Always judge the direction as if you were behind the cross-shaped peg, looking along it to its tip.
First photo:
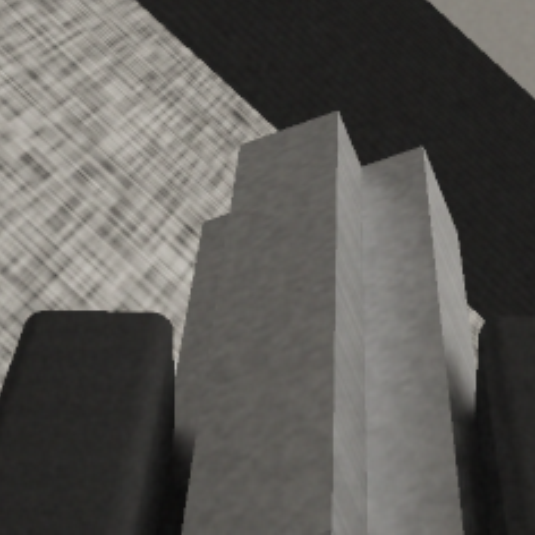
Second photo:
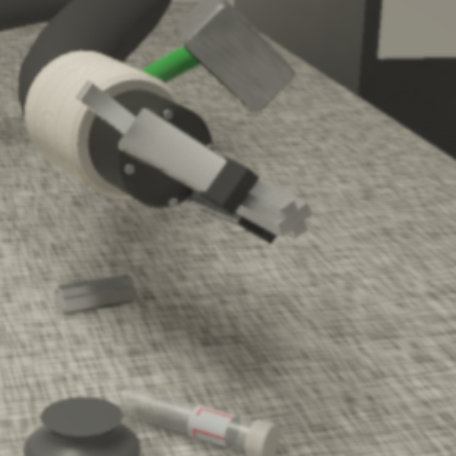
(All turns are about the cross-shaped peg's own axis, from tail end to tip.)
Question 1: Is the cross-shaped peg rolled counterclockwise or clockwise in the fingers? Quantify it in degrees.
counterclockwise, 21.9°
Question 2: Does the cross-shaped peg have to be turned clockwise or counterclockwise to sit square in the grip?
clockwise
